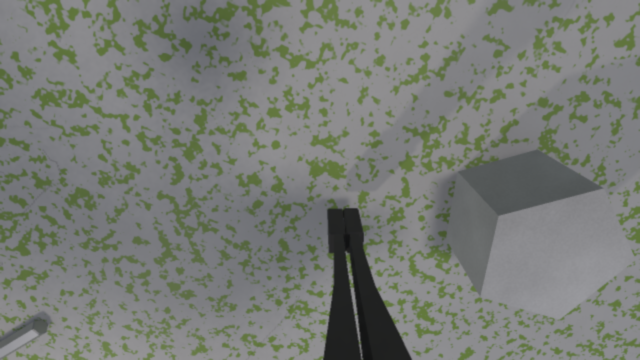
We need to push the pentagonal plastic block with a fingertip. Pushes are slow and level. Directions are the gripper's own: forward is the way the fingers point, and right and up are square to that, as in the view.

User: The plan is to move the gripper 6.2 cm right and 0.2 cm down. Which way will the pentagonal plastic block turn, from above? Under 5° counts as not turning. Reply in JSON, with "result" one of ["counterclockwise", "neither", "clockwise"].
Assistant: {"result": "neither"}
